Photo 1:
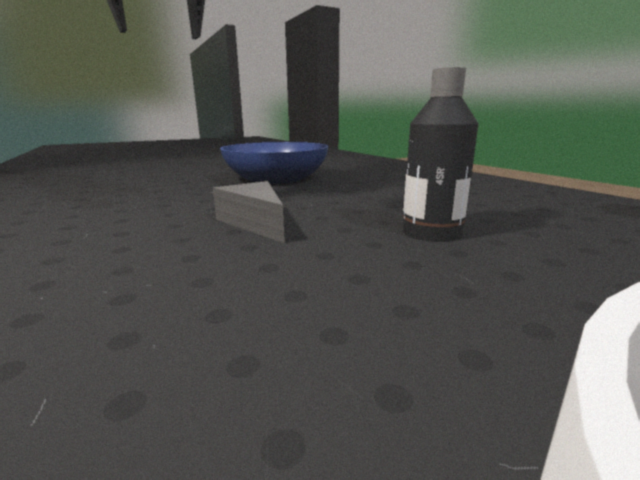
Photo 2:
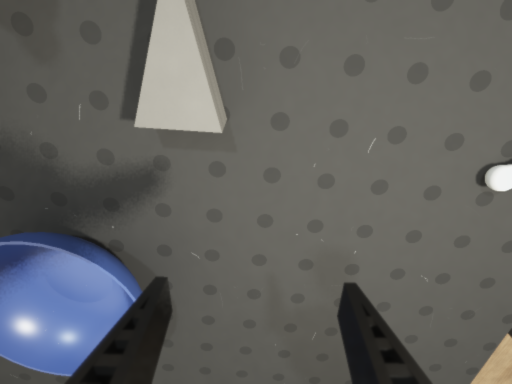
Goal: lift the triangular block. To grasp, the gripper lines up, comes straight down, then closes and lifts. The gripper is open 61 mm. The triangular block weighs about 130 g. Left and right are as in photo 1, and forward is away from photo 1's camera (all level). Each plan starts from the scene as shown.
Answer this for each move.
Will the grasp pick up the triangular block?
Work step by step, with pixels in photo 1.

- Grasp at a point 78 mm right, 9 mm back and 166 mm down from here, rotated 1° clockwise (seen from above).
Open fingertips: [226, 209] and [278, 201]
Their height above the table: 20 mm
Way in: clear.
The fingers overlap it by 17 mm from their tips.
Width at the pads: 49 mm
Once gripped, the pads press on it about 15° from head-on.
Weight: about 130 g
Center of mass: [254, 207], 1 mm horizontally from the middle of where it's gripped
The pads can hold that.
Answer: Yes.

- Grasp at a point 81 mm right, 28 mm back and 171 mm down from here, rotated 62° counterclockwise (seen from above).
Open fingertips: [256, 206] and [252, 222]
Their height above the table: 16 mm
Way in: a finger hits the triangular block at [247, 188].
Answer: No.

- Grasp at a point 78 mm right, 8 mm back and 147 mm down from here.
Open fingertips: [225, 191] and [278, 184]
Their height above the table: 40 mm
Way in: clear.
Between the pads: nothing. They close 2 mm short of it.
Answer: No.

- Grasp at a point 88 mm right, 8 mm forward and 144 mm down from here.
Open fingertips: [238, 184] and [288, 178]
Their height above the table: 43 mm
Way in: clear.
Between the pads: nothing. They close 6 mm short of it.
Answer: No.

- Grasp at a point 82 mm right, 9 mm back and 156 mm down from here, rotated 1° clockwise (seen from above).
Open fingertips: [229, 200] and [282, 192]
Their height above the table: 30 mm
Way in: clear.
The fingers overlap it by 7 mm from their tips.
Width at the pads: 47 mm
Once gripped, the pads press on it about 15° from head-on.
Weight: about 130 g
Center of mass: [254, 207], 1 mm horizontally from the middle of where it's gripped
The pads can hold that.
Answer: Yes.

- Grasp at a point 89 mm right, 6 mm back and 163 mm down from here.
Open fingertips: [238, 205] and [289, 197]
Their height above the table: 24 mm
Way in: a finger hits the triangular block at [239, 194].
Answer: No.
